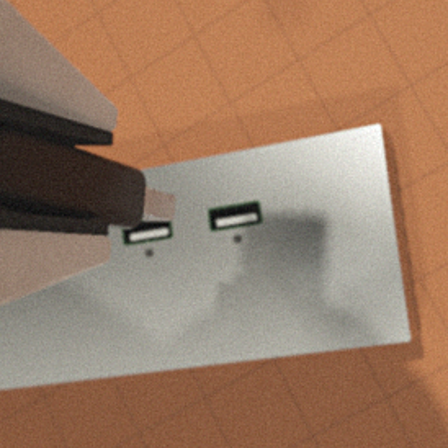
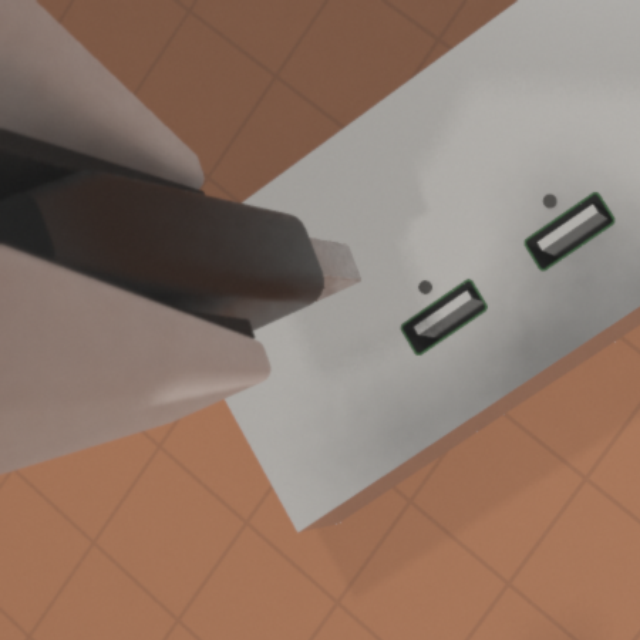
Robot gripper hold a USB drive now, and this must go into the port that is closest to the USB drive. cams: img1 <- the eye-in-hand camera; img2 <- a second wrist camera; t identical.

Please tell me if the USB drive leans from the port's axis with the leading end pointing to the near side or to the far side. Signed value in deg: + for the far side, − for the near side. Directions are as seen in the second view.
3
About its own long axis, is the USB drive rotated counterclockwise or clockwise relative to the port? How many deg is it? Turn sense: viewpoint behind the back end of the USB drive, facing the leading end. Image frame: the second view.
clockwise, 10 degrees
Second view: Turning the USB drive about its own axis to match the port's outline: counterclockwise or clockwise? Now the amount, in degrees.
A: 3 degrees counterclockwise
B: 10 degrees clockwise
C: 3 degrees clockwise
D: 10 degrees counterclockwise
D
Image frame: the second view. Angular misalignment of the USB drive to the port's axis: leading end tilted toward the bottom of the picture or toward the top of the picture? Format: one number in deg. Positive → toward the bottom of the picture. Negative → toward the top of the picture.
-3
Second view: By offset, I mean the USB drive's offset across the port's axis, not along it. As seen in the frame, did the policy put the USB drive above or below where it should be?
Above
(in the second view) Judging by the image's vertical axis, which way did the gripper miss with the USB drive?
Up
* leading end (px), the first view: (144, 207)
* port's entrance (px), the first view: (234, 216)
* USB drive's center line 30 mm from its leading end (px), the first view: (35, 179)
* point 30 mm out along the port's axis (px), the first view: (175, 207)
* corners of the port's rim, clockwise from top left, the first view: (208, 209), (258, 201), (261, 222), (211, 230)
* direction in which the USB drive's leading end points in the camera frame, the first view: [0.25, 0.11, 0.96]
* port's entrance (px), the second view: (443, 317)
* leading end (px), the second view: (309, 283)
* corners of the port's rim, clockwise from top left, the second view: (401, 326), (469, 279), (486, 308), (417, 355)
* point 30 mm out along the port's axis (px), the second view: (353, 299)
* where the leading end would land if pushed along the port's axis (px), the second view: (443, 311)
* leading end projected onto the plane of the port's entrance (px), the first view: (233, 219)
